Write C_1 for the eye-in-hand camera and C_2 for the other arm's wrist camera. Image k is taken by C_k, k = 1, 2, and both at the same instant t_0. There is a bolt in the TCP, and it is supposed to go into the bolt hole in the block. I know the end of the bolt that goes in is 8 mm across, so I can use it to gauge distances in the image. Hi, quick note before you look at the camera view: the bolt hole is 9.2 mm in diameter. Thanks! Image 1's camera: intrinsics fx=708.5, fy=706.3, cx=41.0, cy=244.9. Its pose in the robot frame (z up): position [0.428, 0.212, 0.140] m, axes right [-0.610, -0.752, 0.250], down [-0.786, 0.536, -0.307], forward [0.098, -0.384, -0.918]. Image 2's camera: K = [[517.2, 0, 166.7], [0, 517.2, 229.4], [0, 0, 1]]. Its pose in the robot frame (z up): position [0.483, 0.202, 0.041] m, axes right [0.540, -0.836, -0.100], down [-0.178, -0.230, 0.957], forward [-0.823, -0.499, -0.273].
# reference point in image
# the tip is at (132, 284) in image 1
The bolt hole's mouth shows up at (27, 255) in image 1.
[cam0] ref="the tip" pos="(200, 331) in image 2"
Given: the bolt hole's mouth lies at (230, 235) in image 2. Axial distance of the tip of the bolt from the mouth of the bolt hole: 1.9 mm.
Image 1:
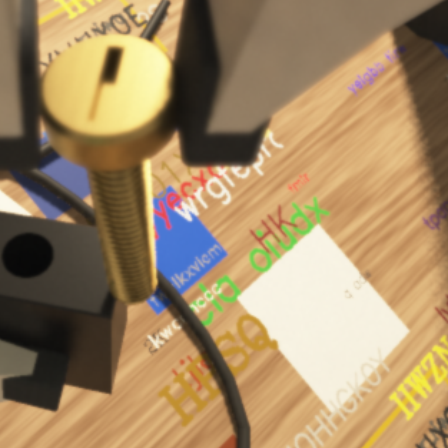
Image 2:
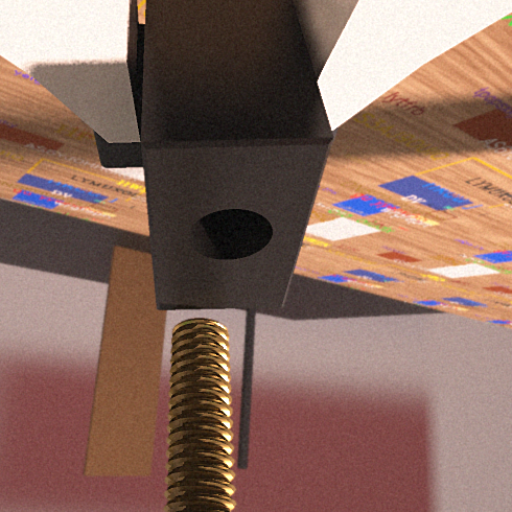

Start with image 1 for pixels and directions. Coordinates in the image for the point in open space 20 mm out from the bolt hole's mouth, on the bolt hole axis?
(14, 189)
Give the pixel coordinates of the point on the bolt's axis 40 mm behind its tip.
(113, 137)
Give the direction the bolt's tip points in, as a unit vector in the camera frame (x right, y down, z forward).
[0.17, 0.48, 0.86]
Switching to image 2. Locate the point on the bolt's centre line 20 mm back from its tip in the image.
(199, 489)
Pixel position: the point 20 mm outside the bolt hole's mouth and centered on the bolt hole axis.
(249, 421)
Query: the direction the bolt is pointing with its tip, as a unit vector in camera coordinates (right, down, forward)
[0.04, -0.74, 0.67]
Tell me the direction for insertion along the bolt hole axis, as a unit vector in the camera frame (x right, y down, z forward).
[-0.01, -0.79, 0.61]
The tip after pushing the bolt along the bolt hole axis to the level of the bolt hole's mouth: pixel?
(199, 319)
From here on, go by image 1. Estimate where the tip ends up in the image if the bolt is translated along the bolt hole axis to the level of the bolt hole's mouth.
(132, 289)
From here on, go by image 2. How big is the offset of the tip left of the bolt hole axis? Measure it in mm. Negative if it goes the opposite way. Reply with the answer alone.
+4.5
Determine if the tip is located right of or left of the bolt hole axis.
Left
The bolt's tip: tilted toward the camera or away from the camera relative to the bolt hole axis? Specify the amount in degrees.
Away, 4°
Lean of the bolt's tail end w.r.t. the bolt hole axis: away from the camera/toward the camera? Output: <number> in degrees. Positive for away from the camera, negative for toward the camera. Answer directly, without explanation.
-4
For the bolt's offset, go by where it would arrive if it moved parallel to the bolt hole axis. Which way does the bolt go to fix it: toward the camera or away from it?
Toward the camera, 18.7 mm.
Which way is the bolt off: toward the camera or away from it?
Away from the camera, 18.7 mm.
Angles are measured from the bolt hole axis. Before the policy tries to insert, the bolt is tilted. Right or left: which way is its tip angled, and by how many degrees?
Right, 2 degrees
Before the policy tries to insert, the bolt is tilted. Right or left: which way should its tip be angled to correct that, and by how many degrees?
Left, 2 degrees
